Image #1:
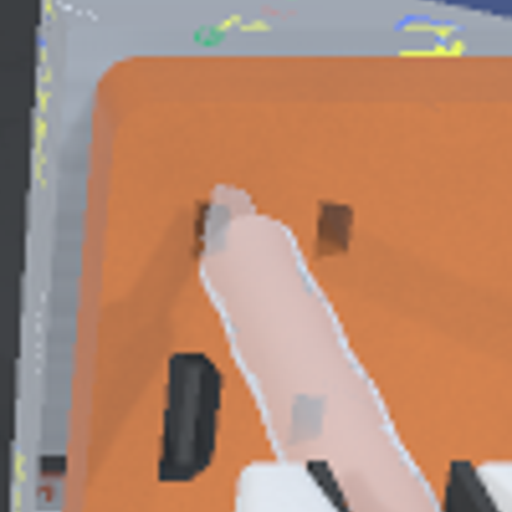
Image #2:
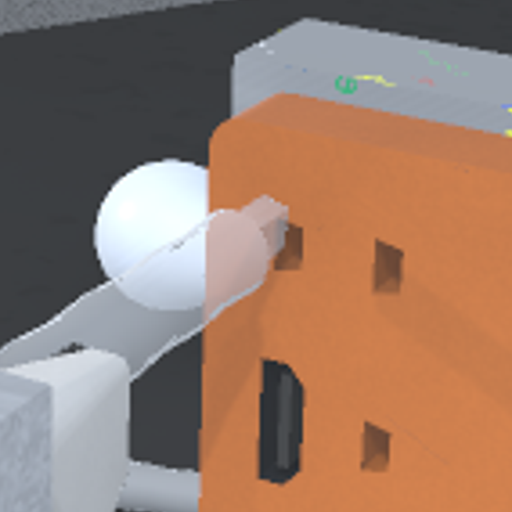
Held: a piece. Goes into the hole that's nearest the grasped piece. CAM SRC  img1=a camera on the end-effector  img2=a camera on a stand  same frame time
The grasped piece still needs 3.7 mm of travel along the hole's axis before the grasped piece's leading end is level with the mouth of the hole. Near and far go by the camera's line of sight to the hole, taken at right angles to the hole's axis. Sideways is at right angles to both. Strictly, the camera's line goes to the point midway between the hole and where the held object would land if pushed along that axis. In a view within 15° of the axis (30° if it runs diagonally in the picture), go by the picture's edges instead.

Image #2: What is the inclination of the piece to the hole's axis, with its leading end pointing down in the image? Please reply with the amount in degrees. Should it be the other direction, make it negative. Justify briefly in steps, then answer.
Leading end at x=274, y=223
30 mm back along its center line: x=122, y=328
If it were straight, that would be at x=122, y=328
The difference has a component of 0.0 px up in the image
At about 11.27 px/mm, that's 0.0 / 11.27 = 0.0 mm
Its tail end leans asin(0.0 / 30) = 0° that way
=> 0

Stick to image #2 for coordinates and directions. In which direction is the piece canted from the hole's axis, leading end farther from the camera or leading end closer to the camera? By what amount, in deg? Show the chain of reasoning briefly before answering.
If it were straight, the piece would be seen about 33° from end-on
It's seen about 33° from end-on
Its tail end leans 33 - 33 = 0°
=> 0°

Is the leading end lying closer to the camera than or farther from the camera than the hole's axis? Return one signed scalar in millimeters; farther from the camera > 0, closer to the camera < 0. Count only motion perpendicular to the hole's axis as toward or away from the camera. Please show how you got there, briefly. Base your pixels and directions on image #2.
Image #2: leading end at x=274, y=223, hole at x=288, y=246
Image #1: leading end at x=224, y=211, hole at x=211, y=229
Let g be the gap along the axis, d the offset away from image #2's camera, and s the offset downward in image #2
s ≈ -2.8 mm
In image #2 it looks -0.2 mm out along the axis: 0.55 g + 0.84 d + 0.01 s = -0.2
In image #1 it looks 1.7 mm across the axis (right is positive): -0.96 d + 0.28 s = 1.7
Solving: g = 3.6 mm, d = -2.6 mm
=> -2.6

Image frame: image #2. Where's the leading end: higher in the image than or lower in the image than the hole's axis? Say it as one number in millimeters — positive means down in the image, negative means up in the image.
-2.8
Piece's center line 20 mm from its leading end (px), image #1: x=281, y=329
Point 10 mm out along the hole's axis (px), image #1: x=236, y=284
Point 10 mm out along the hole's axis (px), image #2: x=244, y=278
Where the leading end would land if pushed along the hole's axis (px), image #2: x=290, y=212
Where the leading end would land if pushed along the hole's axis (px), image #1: x=215, y=192
